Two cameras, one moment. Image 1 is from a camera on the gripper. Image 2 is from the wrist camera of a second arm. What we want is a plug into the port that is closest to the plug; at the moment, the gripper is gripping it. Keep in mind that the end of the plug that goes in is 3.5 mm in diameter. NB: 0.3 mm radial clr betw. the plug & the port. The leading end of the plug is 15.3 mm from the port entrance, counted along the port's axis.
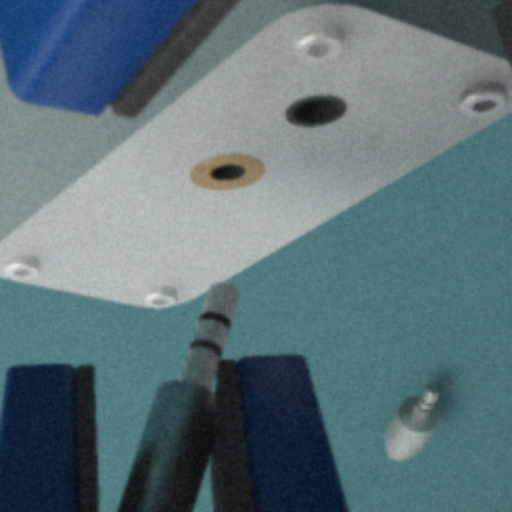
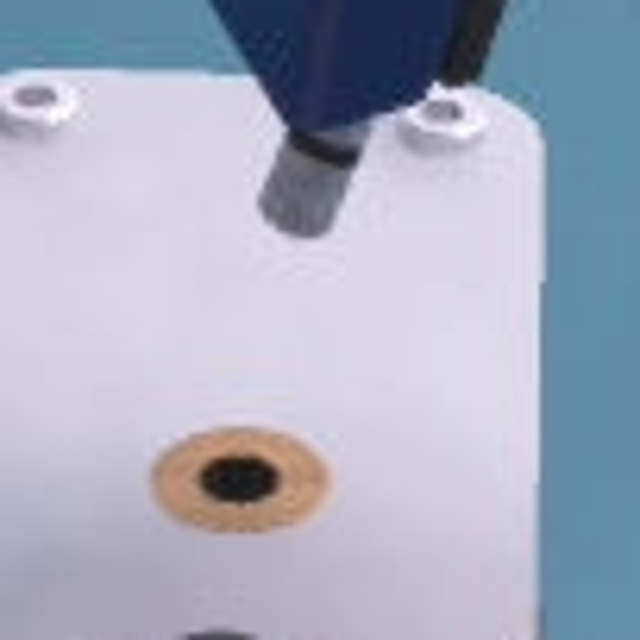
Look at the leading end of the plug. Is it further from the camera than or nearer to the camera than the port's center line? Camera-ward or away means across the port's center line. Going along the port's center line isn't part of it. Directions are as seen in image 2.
Nearer

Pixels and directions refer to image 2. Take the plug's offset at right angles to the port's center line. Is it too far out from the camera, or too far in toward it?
Too far in toward the camera, 1.8 mm.

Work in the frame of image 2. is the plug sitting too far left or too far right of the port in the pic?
too far right
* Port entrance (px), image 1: (227, 172)
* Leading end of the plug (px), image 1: (225, 287)
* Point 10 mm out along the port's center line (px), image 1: (232, 253)
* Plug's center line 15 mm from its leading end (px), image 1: (188, 406)
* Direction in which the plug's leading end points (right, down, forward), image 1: [0.32, -0.88, 0.35]
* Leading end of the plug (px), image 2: (290, 224)
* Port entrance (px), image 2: (239, 479)
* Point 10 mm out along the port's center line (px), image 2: (236, 302)
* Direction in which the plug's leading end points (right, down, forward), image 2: [-0.37, 0.72, 0.58]
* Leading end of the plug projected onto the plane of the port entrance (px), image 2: (292, 502)
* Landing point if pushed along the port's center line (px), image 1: (217, 160)
